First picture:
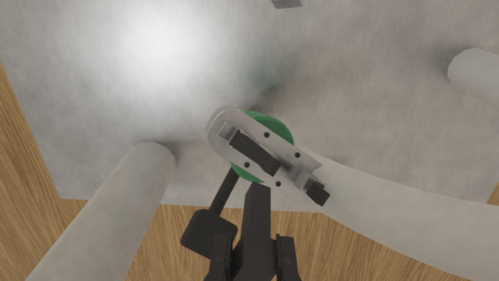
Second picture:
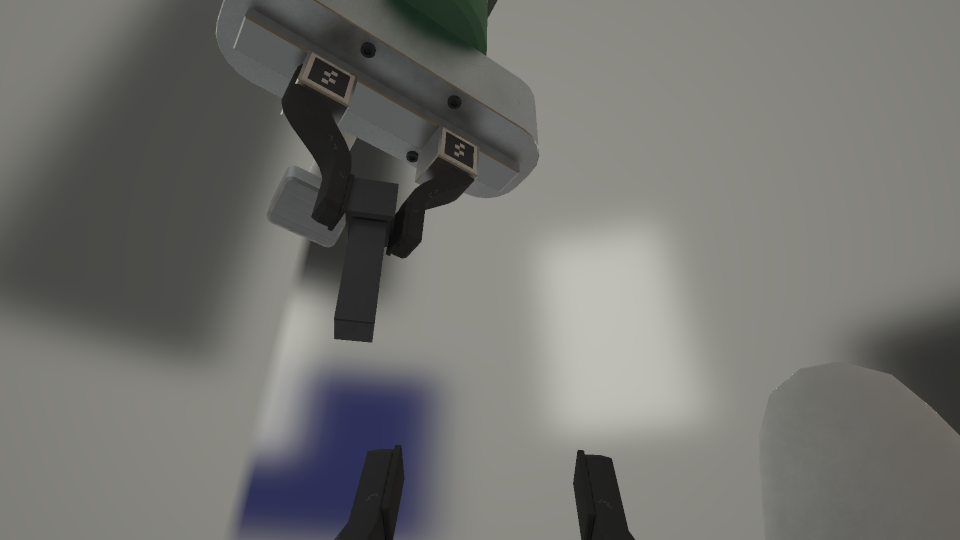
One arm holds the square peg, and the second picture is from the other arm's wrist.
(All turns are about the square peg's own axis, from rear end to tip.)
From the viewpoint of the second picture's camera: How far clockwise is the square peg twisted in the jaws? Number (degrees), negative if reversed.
-23

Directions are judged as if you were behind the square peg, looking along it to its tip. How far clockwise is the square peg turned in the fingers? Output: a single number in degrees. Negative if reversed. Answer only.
23

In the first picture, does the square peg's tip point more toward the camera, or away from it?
away

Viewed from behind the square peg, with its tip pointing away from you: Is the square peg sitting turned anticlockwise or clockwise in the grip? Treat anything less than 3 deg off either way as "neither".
clockwise
